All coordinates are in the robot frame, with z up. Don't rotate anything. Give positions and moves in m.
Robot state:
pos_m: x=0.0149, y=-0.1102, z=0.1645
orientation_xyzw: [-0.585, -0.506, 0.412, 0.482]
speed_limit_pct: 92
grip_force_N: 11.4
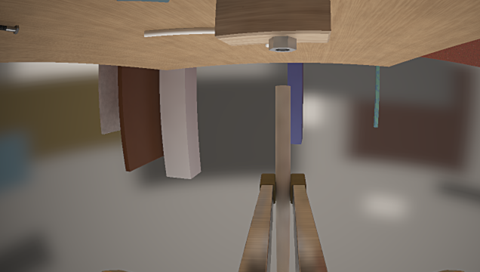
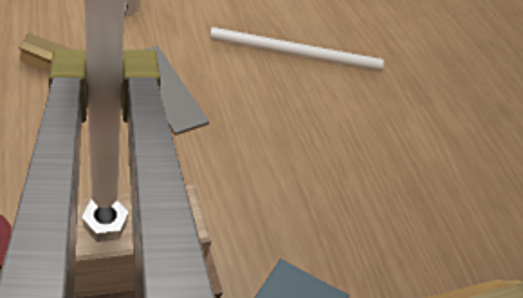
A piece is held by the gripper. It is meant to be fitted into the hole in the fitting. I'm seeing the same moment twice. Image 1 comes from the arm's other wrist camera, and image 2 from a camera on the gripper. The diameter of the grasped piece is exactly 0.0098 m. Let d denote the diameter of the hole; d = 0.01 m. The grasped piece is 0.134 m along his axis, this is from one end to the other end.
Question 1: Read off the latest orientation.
[-0.585, -0.506, 0.412, 0.482]

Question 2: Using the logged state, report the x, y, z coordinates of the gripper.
x=0.0149, y=-0.1102, z=0.1645
